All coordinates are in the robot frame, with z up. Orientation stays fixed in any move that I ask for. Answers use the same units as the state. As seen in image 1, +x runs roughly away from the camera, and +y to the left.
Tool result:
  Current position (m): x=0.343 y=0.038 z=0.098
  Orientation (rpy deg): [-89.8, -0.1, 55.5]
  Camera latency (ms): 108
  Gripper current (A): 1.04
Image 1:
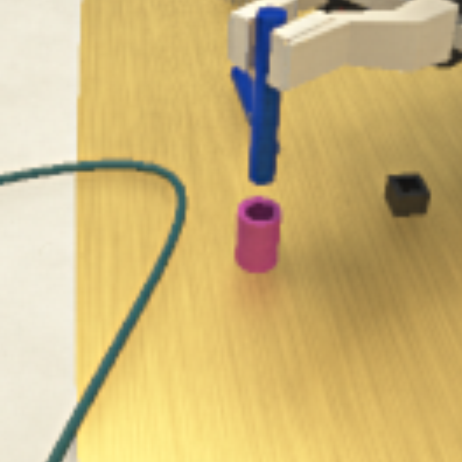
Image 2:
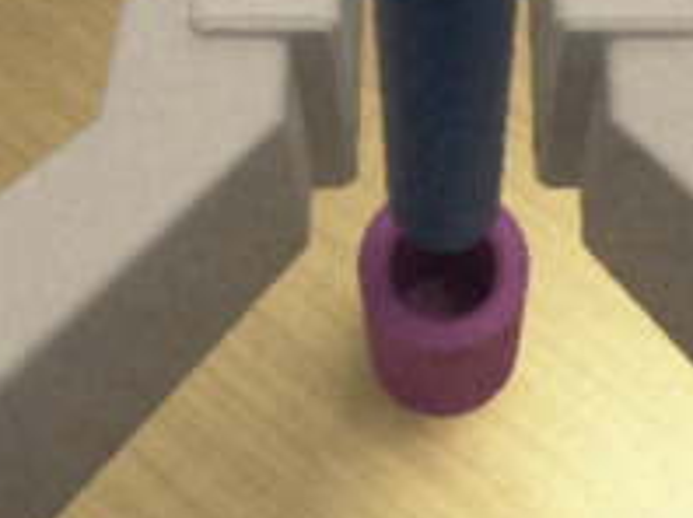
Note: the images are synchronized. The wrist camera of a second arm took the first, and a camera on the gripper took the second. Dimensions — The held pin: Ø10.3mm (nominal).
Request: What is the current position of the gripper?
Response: x=0.343 y=0.038 z=0.098
